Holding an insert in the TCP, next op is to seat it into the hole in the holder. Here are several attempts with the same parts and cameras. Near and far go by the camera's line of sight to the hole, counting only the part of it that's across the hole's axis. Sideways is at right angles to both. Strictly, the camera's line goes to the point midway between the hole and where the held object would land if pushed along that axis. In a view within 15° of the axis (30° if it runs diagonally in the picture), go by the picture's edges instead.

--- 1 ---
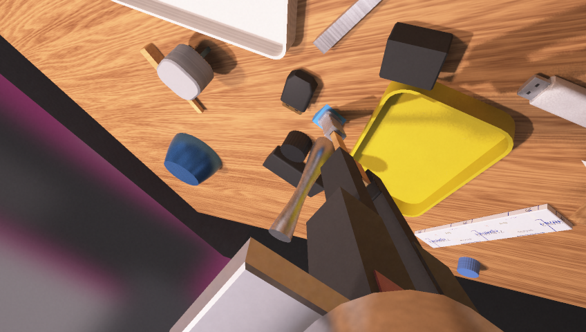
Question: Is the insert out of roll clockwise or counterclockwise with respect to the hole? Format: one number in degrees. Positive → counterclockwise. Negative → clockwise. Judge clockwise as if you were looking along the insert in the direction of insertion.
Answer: 0
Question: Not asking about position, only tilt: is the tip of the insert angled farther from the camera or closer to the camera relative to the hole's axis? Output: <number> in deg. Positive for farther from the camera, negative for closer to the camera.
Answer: 0
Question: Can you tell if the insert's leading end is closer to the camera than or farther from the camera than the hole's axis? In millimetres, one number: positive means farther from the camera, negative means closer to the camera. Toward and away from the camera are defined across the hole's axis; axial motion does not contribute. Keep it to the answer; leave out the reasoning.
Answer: 0.0

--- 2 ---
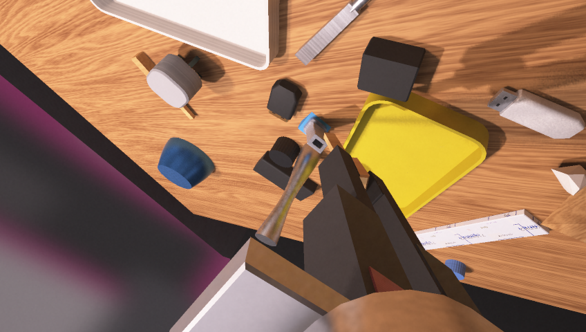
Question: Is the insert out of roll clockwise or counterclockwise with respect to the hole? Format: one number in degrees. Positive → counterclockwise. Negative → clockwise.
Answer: 31
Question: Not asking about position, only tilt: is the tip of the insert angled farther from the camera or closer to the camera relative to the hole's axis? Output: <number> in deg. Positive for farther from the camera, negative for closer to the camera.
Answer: -1
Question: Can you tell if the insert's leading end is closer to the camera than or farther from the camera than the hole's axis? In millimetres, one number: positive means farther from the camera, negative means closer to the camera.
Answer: -5.9

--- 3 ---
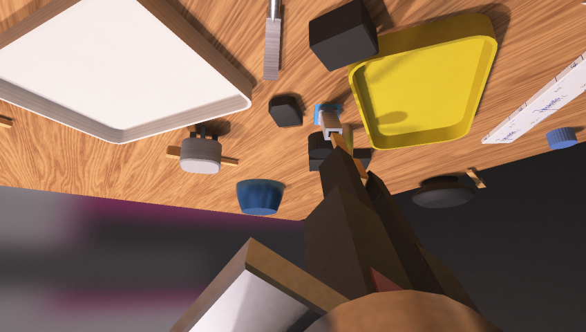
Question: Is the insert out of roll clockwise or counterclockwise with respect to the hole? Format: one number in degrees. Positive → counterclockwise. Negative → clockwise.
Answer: -12
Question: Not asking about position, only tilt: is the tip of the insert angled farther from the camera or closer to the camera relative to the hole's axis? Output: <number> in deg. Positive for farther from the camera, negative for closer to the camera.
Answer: 6
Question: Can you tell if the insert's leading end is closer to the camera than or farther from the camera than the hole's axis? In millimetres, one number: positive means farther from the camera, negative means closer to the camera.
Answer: -2.3

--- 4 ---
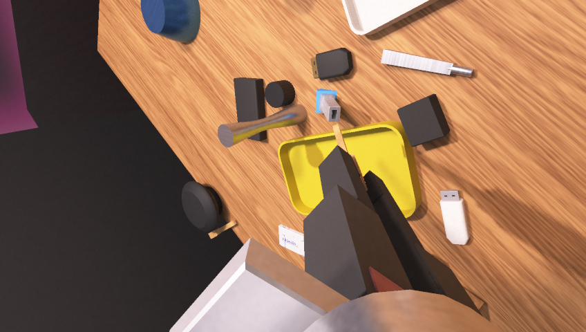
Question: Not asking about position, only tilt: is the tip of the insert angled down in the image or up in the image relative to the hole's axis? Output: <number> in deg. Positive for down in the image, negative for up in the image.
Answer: -2
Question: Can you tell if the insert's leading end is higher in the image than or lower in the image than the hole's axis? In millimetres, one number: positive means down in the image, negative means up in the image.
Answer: -1.3

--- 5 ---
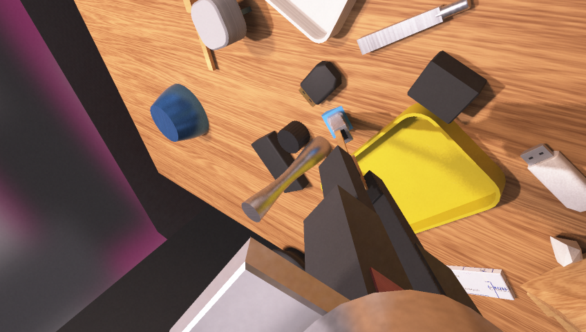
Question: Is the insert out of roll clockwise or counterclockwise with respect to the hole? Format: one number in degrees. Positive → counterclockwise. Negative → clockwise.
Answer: -5
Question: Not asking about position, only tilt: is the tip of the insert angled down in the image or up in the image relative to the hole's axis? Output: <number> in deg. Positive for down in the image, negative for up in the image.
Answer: -3
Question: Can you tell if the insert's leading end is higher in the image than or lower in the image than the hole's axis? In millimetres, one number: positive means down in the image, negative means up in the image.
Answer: -0.3

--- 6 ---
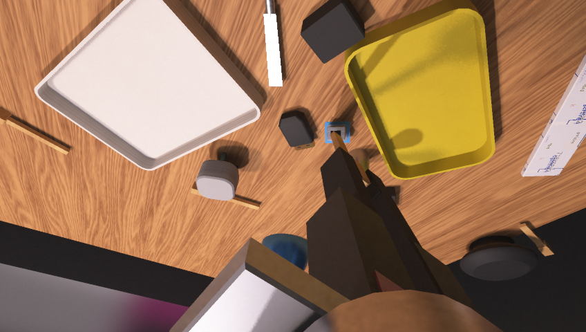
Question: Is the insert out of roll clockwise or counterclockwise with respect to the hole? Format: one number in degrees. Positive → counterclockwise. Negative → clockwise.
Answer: -41
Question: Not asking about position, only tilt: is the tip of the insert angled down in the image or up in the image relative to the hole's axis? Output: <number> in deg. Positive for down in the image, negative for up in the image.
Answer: -15
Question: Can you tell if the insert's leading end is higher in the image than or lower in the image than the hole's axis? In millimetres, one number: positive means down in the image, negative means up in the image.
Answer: 1.5

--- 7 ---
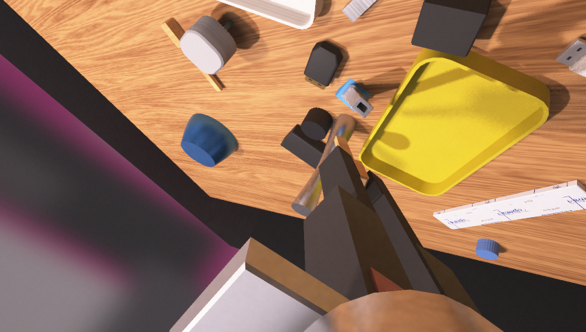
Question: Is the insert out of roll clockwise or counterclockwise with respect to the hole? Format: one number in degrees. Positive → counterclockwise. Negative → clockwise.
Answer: 21
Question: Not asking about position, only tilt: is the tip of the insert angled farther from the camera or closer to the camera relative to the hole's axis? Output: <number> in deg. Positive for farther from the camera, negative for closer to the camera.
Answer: 3
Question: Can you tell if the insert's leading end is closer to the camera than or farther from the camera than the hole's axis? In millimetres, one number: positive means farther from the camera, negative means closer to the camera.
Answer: 11.6

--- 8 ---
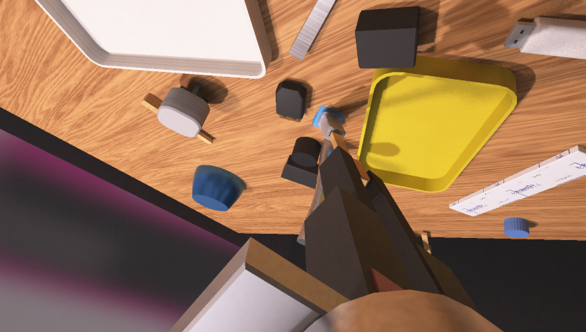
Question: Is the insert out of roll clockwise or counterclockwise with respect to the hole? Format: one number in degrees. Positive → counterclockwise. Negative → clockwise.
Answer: 0
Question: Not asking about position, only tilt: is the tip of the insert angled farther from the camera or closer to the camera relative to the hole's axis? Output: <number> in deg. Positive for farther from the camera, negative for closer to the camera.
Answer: 0
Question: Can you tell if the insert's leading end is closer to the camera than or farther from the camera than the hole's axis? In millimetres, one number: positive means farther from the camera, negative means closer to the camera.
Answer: 0.1
